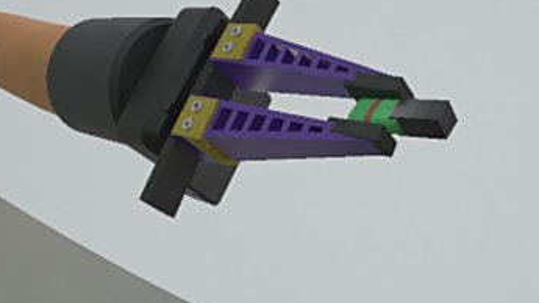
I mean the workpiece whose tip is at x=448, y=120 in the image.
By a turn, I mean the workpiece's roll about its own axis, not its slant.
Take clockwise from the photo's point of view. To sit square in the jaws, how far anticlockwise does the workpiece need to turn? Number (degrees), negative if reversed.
16
